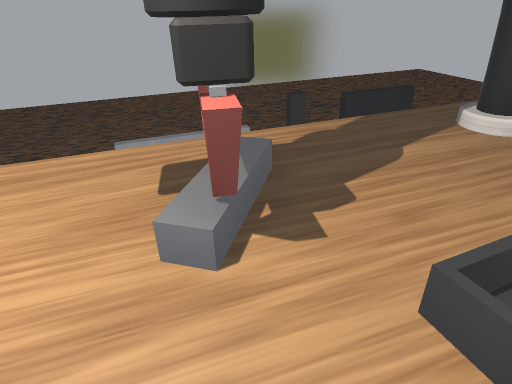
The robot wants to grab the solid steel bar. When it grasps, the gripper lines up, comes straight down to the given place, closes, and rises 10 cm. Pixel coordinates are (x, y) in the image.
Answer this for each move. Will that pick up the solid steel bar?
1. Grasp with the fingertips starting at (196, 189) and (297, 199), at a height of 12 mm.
Yes.
